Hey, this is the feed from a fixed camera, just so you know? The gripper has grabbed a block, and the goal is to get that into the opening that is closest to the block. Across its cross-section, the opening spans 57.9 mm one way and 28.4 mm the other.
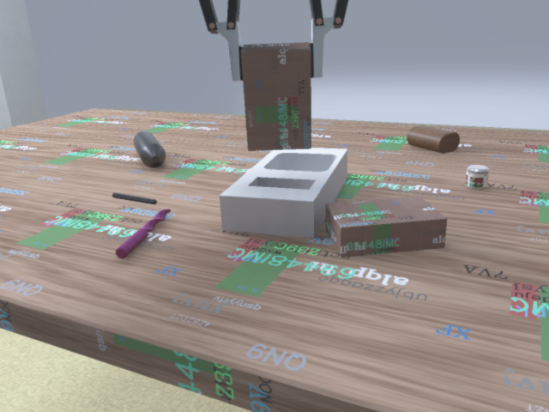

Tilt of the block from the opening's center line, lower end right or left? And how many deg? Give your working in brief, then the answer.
Lower end at (279, 144)
50 mm back along its center line: (277, 89)
If it were straight, that would be at (277, 87)
The difference has a component of 0.0 px left
At about 1.19 px/mm, that's 0.0 / 1.19 = 0.0 mm
Its back end leans asin(0.0 / 50) = 0° that way
Final answer: 0°
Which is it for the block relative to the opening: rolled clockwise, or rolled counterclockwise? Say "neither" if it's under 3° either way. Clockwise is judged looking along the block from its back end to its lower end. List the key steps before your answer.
Across its lower end, its midline runs from (249, 145) to (309, 143)
Matched to the opening, that would run from (251, 142) to (308, 147)
So it's rolled about 16° counterclockwise
Final answer: Counterclockwise
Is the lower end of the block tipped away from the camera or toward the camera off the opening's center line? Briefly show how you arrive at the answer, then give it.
If it were straight, the block would be seen about 76° from end-on
It's seen about 67° from end-on
Its back end leans 76 - 67 = 9° toward the camera, so its lower end points away from the camera
Final answer: Away
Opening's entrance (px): (282, 182)
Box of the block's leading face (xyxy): [249, 138, 310, 151]
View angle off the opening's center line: 72°
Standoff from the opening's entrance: 37.8 mm
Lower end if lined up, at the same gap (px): (280, 142)
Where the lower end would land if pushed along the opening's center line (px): (281, 185)
